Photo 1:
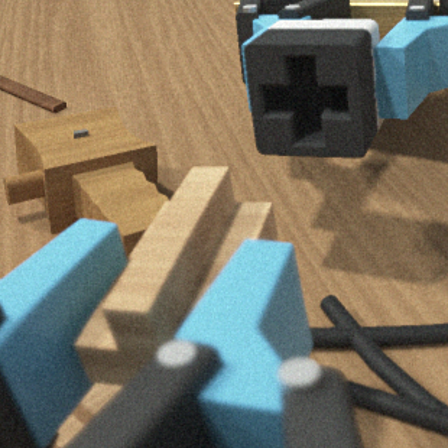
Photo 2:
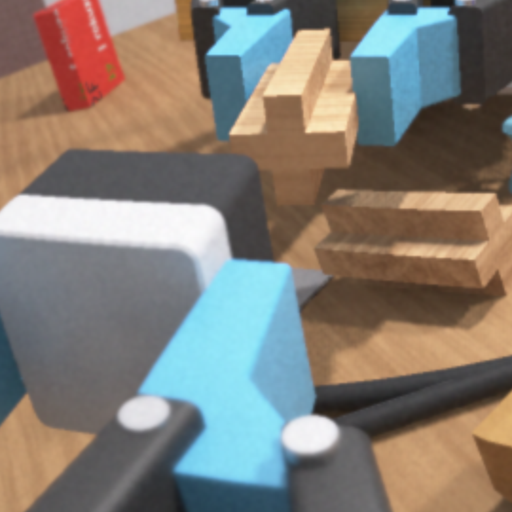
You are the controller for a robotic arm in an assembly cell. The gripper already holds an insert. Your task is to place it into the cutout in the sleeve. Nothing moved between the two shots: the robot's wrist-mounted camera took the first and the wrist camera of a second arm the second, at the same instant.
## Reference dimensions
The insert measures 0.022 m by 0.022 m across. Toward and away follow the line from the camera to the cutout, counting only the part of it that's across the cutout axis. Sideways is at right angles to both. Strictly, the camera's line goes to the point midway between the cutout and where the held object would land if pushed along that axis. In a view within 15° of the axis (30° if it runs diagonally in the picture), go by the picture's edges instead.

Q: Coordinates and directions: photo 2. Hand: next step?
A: Swing the insert's back end 4 degrees to the right and 5 degrees toward the viewer, pivoting on its tip. Shift the insert 6.7 mm to the left and 2.9 mm toward the viewer. Then push it straight in.
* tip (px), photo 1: [221, 218]
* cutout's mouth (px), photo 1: [304, 102]
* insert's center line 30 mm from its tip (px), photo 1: [173, 314]
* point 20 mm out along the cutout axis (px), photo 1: [277, 133]
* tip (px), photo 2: [288, 151]
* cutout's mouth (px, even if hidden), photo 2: [173, 248]
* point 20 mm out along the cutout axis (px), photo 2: [218, 185]
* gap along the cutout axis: 47.3 mm
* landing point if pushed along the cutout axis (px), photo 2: [205, 289]
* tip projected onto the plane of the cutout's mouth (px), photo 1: [293, 126]
